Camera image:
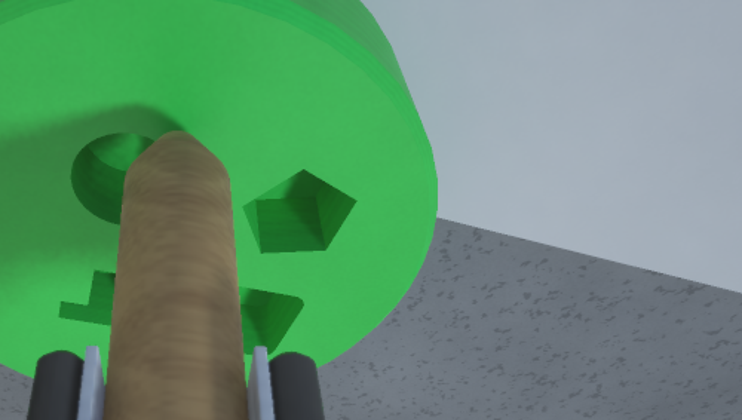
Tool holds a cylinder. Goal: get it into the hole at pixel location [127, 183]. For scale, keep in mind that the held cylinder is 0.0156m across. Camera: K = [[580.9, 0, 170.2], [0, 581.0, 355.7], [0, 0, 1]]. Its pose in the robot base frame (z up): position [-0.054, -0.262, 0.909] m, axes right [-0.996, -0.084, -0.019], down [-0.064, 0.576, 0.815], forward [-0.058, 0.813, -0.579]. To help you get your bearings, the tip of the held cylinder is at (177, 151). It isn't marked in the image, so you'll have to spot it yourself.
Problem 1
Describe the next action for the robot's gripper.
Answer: Move the cylinder 7.8 mm to the left and 9.2 mm away from the viewer. Then push it straight in.
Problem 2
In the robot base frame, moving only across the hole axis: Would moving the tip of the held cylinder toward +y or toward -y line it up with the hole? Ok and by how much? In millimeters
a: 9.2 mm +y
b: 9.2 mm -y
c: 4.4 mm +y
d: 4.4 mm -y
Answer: a
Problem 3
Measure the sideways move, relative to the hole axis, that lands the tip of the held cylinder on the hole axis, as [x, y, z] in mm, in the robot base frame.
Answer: [7.8, 9.2, 0.0]
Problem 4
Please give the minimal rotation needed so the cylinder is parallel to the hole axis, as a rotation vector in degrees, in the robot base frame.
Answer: [-1, 0, 0]
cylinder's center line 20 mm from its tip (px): (176, 240)
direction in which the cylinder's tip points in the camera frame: [0.01, -0.81, 0.59]
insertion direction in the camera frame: [0.02, -0.82, 0.58]
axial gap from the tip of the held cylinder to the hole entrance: 3.0 mm
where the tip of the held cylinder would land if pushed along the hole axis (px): (177, 139)
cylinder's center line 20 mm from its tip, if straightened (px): (175, 241)
